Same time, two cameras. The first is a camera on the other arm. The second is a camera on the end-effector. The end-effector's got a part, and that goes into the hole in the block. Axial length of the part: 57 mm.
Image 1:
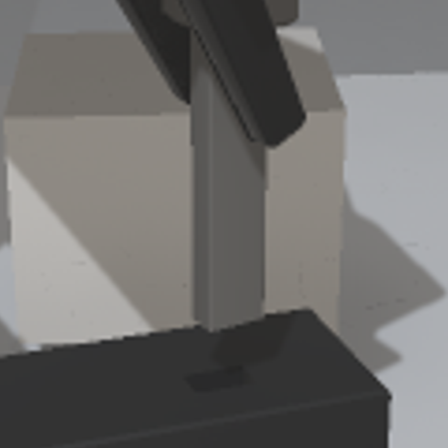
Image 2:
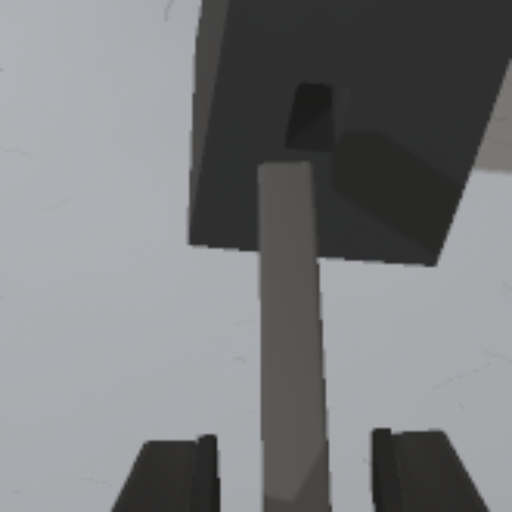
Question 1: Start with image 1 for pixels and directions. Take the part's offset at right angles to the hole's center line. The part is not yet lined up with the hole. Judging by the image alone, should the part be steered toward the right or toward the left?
Toward the left

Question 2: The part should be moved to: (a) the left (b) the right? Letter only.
a

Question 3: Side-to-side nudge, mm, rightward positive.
-1 mm

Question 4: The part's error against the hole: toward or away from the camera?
Toward

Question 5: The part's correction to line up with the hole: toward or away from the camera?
Away

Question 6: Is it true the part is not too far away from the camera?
Yes

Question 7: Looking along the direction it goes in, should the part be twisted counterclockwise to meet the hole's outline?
No.
